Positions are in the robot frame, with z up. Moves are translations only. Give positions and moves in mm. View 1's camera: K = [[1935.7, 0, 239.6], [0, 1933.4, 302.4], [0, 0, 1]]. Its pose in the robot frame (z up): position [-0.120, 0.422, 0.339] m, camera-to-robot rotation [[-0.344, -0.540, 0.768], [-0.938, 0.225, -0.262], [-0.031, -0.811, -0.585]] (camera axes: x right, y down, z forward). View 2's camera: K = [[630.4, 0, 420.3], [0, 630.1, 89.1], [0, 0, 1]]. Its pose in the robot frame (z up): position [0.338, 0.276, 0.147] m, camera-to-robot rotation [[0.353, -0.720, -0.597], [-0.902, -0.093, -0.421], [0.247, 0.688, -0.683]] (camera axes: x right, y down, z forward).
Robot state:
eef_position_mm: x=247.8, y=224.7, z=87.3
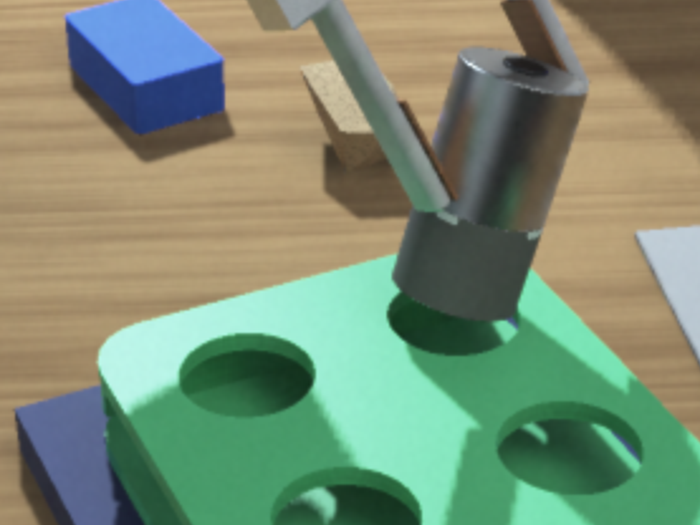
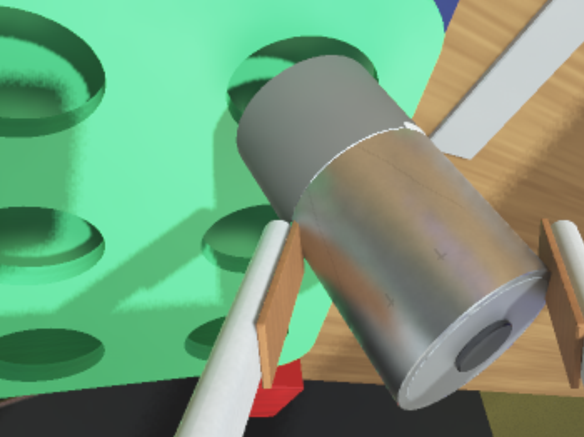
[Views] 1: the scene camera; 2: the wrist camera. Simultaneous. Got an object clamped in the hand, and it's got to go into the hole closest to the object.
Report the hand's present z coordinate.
87.3

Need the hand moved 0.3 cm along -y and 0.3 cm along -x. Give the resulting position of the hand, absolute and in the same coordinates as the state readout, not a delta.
x=244.8, y=221.7, z=87.3
